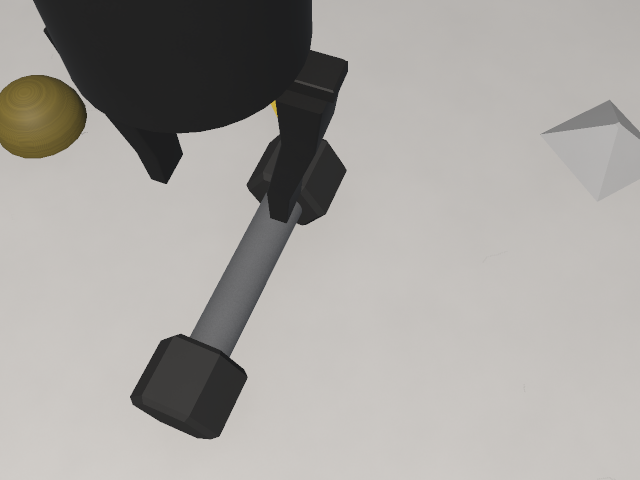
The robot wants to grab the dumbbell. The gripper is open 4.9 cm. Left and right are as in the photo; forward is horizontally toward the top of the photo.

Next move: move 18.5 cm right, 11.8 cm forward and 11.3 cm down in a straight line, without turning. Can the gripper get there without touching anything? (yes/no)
no
